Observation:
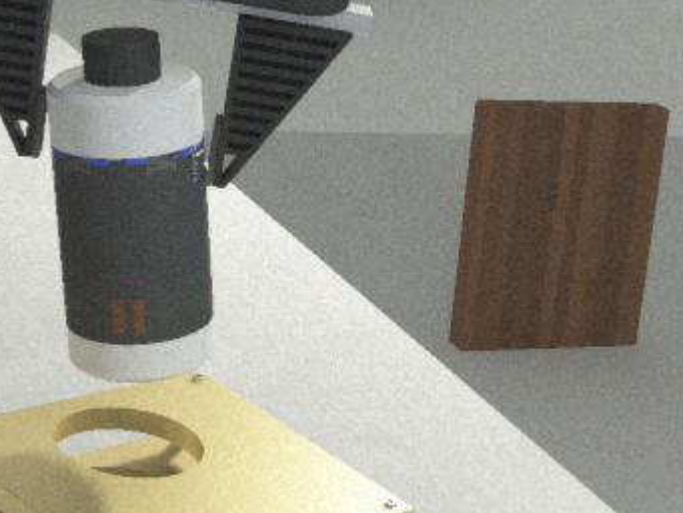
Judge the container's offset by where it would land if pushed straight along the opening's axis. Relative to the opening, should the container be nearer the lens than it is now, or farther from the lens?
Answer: Nearer
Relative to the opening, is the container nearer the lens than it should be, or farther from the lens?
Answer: Farther
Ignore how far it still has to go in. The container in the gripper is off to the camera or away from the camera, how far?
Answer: Away from the camera, 11.0 mm.
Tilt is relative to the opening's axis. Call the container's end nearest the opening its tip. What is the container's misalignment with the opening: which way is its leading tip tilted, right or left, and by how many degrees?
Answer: Right, 11 degrees
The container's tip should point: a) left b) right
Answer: a
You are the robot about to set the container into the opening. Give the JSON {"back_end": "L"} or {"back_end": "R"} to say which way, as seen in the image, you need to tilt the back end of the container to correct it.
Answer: {"back_end": "R"}
